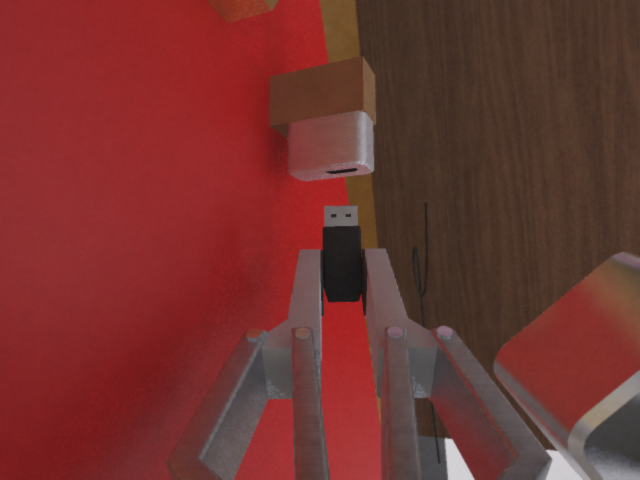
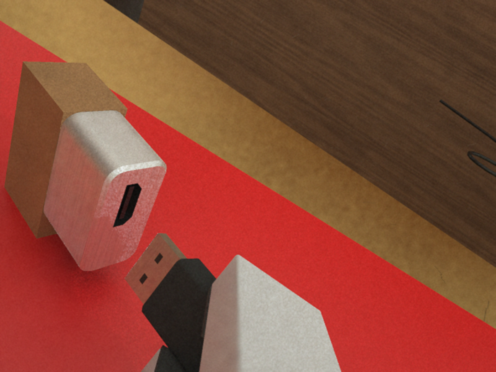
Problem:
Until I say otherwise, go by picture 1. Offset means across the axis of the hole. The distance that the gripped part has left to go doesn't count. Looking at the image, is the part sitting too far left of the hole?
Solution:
Yes

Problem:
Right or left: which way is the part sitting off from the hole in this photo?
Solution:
left

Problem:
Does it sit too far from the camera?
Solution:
No.
